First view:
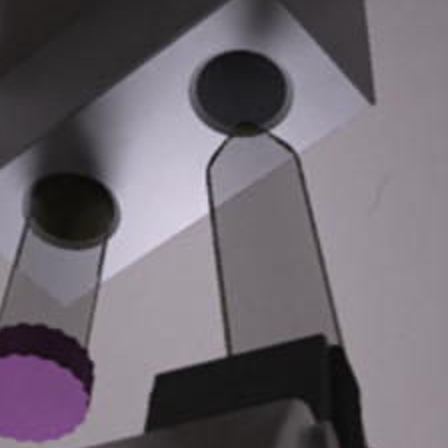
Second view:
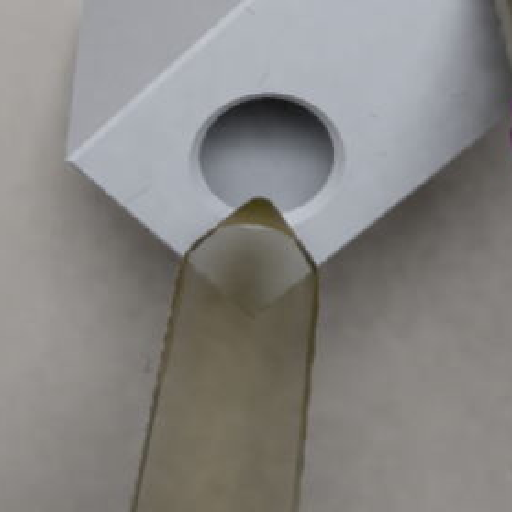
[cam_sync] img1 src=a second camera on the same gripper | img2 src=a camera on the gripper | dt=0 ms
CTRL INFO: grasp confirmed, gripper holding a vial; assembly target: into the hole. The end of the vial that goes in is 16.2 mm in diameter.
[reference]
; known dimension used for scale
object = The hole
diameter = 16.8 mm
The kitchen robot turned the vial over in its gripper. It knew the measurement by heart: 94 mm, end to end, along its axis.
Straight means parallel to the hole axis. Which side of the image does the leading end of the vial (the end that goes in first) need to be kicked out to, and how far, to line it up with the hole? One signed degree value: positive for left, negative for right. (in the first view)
-7°
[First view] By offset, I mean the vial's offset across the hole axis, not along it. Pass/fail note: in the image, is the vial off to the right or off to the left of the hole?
Off to the right
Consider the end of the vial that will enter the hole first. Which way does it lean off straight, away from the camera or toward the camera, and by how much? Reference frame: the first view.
Away from the camera, 2°
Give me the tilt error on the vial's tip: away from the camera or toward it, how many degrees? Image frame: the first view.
Away from the camera, 2°
